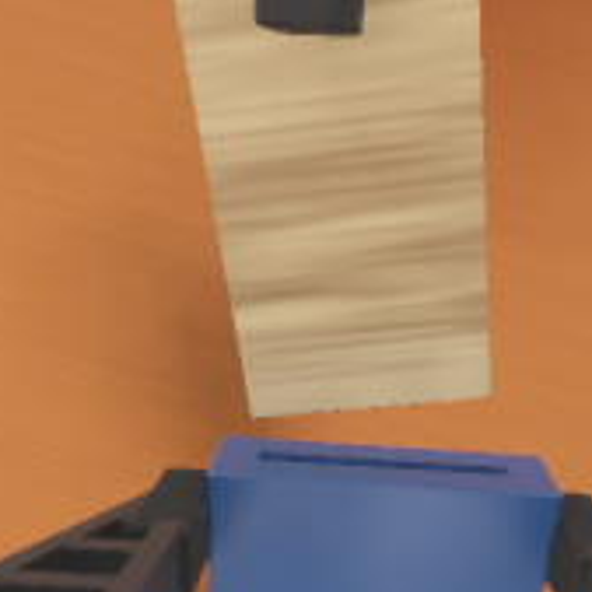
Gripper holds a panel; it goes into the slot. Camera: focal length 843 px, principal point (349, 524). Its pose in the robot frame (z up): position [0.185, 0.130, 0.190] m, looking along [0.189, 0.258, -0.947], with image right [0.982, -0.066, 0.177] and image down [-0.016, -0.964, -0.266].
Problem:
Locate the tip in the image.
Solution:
(370, 404)

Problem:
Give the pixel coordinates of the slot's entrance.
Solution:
(384, 463)

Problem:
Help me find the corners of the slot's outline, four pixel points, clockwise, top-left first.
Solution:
(260, 452), (506, 467), (510, 475), (257, 459)

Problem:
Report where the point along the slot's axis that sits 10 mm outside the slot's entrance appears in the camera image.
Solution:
(389, 402)

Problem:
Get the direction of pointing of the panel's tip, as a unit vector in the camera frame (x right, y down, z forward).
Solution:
[0.11, 0.86, 0.50]

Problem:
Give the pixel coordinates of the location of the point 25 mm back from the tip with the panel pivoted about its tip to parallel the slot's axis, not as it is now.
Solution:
(382, 245)

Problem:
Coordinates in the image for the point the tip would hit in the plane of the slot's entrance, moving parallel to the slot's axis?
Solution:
(367, 441)

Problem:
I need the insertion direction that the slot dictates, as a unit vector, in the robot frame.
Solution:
[0.00, -0.76, -0.65]

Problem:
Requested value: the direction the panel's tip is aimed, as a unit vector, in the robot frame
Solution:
[0.19, -0.70, -0.69]

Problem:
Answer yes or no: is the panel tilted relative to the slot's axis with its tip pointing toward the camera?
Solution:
No

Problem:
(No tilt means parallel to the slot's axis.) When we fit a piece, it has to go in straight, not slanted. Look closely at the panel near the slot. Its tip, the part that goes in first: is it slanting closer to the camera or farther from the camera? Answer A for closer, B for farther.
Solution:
B

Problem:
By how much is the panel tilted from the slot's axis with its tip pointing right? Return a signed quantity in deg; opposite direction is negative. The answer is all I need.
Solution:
10

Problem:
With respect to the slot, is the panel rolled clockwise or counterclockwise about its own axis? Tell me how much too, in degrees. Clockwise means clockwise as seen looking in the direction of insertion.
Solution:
2° clockwise

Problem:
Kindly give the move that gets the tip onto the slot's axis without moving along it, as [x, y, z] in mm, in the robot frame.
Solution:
[0.7, -6.5, 7.5]

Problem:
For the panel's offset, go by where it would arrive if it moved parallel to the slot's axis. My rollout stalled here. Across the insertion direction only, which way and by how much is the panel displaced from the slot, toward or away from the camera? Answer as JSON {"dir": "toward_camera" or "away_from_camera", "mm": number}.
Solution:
{"dir": "away_from_camera", "mm": 9.5}

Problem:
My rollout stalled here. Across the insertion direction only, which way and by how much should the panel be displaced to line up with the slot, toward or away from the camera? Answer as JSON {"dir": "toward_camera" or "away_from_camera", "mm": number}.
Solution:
{"dir": "toward_camera", "mm": 9.5}

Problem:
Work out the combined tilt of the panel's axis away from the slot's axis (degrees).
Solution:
12
